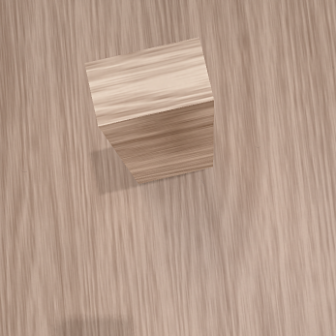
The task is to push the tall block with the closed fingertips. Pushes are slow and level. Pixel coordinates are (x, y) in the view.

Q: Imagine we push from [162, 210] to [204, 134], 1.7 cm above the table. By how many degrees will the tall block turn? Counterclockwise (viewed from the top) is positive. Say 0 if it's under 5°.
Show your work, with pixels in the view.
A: In the view, it goes mostly up.
The center of mass is at [162, 126]. Projected to the push's height, it's at [168, 145].
The push's line passes right of the center of mass.
Pushing up, right of the center of mass, turns it counterclockwise.
Answer: 34
